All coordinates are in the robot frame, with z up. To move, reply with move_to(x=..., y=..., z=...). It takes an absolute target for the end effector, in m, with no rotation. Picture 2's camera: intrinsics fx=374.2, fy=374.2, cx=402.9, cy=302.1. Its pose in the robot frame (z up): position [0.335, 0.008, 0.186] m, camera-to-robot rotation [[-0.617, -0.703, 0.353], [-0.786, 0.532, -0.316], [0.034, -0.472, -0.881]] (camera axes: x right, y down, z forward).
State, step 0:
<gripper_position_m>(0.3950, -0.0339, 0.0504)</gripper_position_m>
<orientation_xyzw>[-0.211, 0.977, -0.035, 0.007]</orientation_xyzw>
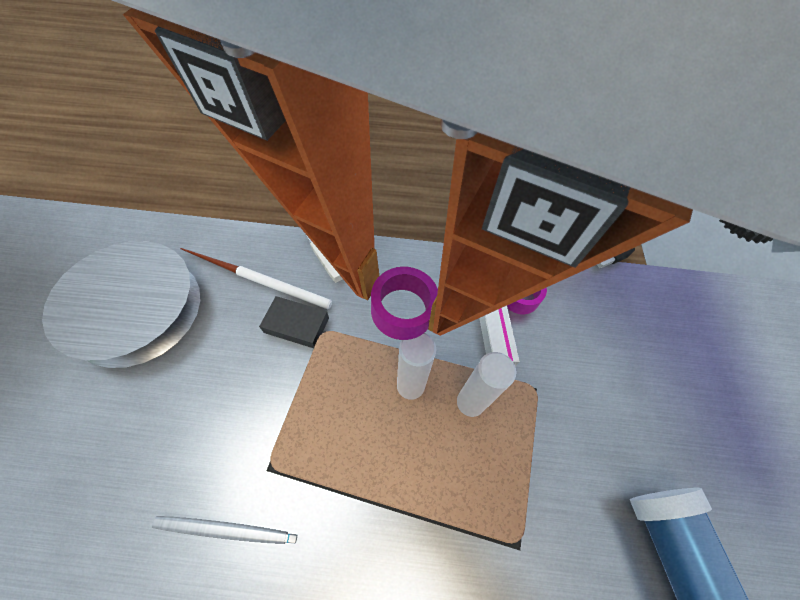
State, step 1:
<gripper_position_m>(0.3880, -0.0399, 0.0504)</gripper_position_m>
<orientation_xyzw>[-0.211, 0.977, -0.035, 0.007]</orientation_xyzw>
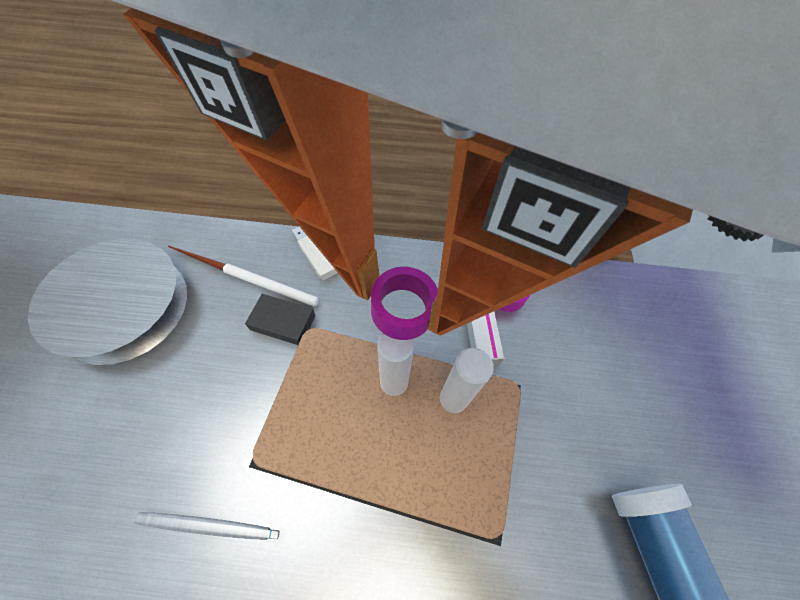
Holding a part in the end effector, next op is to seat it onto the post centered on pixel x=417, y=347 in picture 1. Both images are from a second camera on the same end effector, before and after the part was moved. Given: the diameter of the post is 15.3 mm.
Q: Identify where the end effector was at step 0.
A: (0.3950, -0.0339, 0.0504)
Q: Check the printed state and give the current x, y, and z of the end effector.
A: (0.3880, -0.0399, 0.0504)
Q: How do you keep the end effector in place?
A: move_to(x=0.3880, y=-0.0399, z=0.0504)
